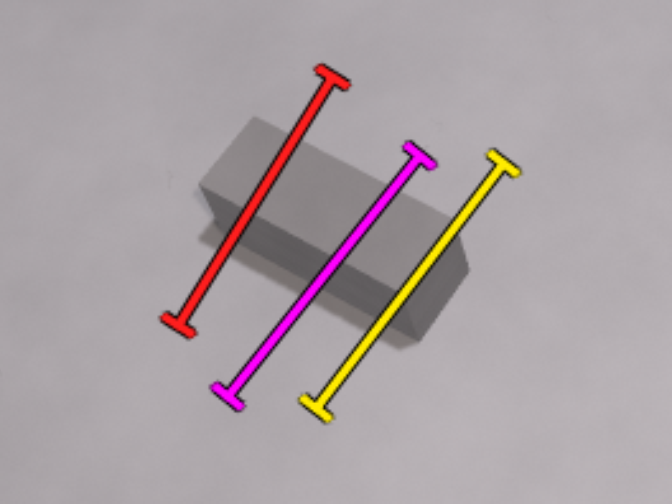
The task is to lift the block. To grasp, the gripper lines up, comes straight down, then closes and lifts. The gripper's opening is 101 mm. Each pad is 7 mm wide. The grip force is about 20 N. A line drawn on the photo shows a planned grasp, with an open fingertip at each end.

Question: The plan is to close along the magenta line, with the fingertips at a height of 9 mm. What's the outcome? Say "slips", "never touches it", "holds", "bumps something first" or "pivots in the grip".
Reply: holds
